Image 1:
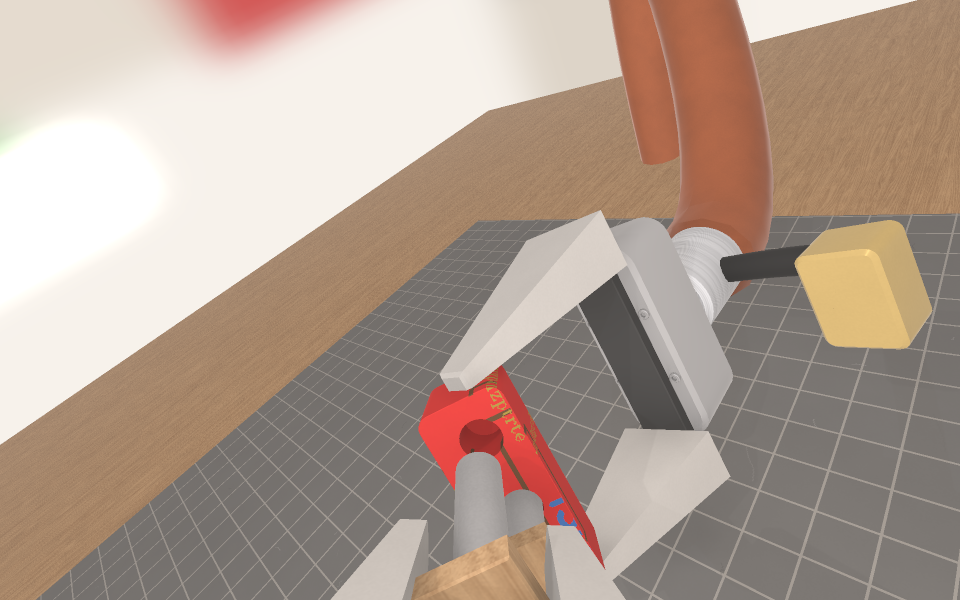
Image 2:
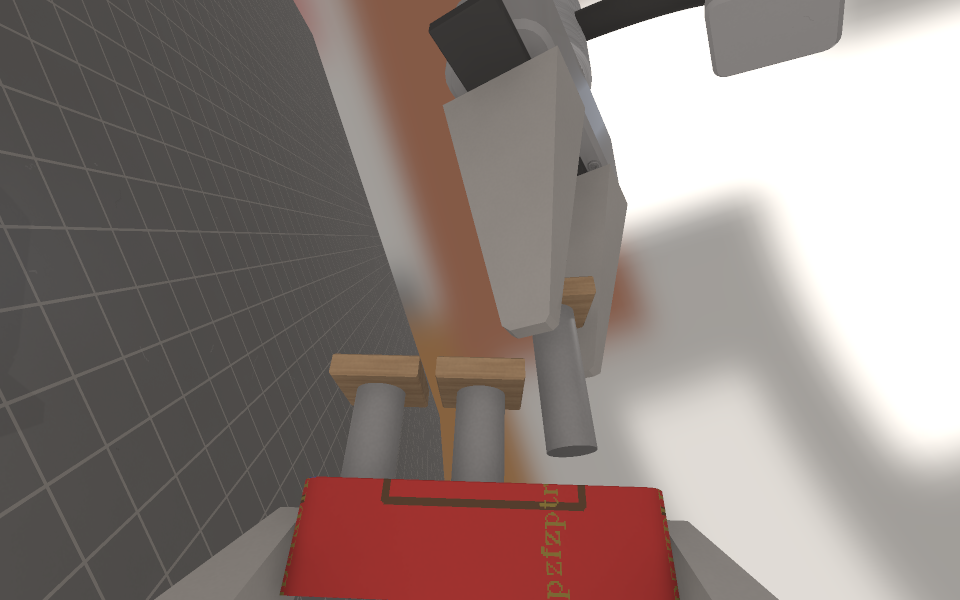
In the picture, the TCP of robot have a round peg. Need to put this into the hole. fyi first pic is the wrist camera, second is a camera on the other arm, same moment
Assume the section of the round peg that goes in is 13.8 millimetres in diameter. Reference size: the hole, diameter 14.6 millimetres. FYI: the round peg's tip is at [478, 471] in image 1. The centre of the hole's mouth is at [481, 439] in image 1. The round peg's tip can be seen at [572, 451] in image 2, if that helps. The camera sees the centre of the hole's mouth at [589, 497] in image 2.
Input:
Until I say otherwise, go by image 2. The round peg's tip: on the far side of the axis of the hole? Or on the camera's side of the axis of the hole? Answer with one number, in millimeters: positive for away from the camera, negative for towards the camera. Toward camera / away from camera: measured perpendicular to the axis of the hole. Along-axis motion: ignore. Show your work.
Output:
Image 2: tip at [572, 451], hole at [589, 497]
Image 1: tip at [478, 471], hole at [481, 439]
Let g be the gap along the axis, d the offset away from image 2's camera, and s the offset to the right in image 2
s ≈ -3.7 mm
In image 2 it looks 11.5 mm out along the axis: 0.98 g - 0.18 d = 11.5
In image 1 it looks 0.0 mm across the axis (right is positive): -0.92 d - 0.4 s = 0.0
Solving: g = 12.0 mm, d = 1.6 mm
So: 1.6
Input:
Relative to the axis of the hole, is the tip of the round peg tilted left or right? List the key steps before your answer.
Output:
Tip at [572, 451]
30 mm back along its center line: [557, 351]
If it were straight, that would be at [565, 352]
The difference has a component of 7.9 px left
At about 3.3 px/mm, that's 7.9 / 3.3 = 2.4 mm
Its back end leans asin(2.4 / 30) = 5° that way, so its tip points right
So: right
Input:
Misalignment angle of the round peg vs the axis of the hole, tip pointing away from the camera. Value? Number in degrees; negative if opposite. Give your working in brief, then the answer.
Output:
Tip at [572, 451]
30 mm back along its center line: [557, 351]
If it were straight, that would be at [565, 352]
The difference has a component of 2.6 px towards the camera
At about 1.48 px/mm, that's 2.6 / 1.48 = 1.8 mm
Its back end leans asin(1.8 / 30) = 3° that way, so its tip points away from the camera
So: 3
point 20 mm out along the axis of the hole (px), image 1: [478, 475]
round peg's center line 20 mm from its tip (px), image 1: [480, 519]
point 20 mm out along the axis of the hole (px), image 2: [583, 420]
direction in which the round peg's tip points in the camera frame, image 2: [0.06, 0.86, -0.51]
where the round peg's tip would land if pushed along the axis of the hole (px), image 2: [575, 498]
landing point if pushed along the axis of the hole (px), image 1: [480, 450]
